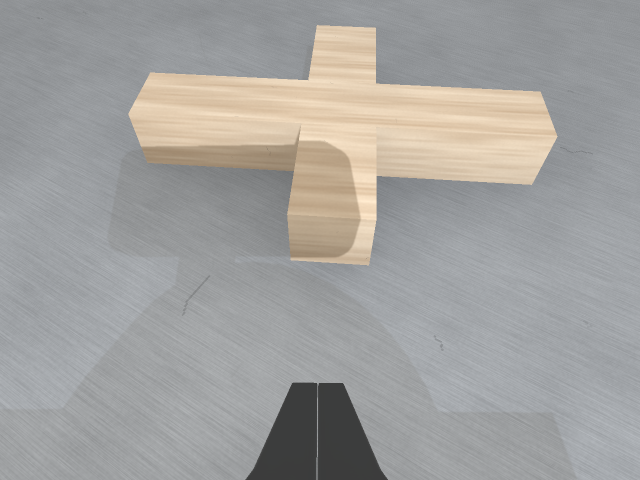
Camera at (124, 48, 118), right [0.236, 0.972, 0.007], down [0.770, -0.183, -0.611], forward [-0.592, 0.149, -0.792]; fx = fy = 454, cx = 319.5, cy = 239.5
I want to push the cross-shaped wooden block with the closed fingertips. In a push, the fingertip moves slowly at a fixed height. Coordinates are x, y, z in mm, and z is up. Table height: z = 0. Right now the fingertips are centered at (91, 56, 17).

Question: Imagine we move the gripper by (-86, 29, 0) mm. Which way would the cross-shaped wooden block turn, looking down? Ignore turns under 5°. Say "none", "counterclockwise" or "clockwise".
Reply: none

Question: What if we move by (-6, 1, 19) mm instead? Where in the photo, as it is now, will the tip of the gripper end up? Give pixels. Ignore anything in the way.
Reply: (314, 338)
